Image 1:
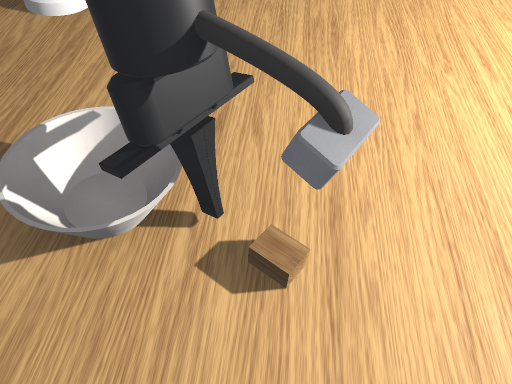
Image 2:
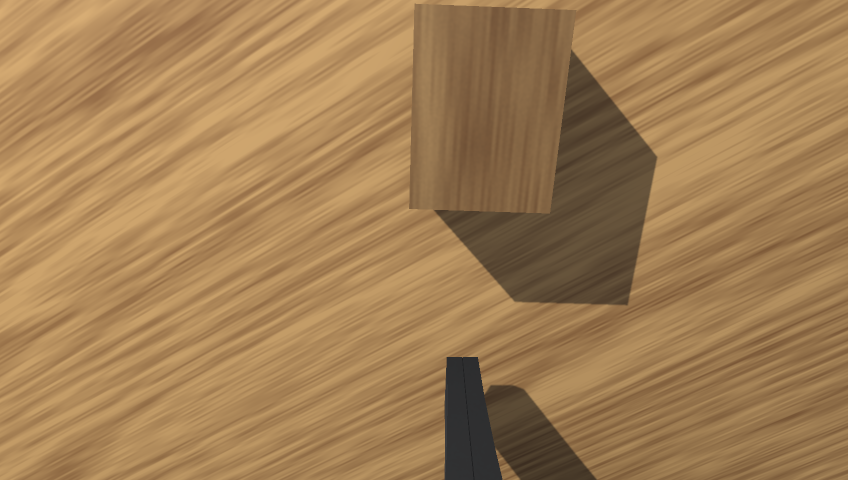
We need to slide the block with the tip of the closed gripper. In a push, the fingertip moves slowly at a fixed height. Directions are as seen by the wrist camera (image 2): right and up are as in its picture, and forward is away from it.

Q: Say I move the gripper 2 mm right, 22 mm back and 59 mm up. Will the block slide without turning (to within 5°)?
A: Yes
